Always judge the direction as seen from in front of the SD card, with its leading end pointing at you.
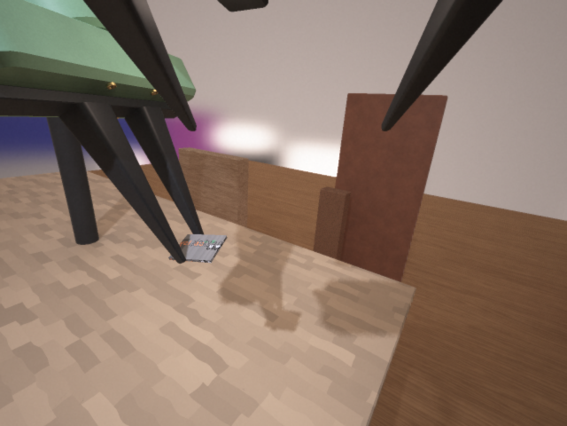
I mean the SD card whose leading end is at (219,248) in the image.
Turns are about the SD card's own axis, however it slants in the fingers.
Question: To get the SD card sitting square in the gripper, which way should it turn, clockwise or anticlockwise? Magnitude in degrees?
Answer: Clockwise, 18°
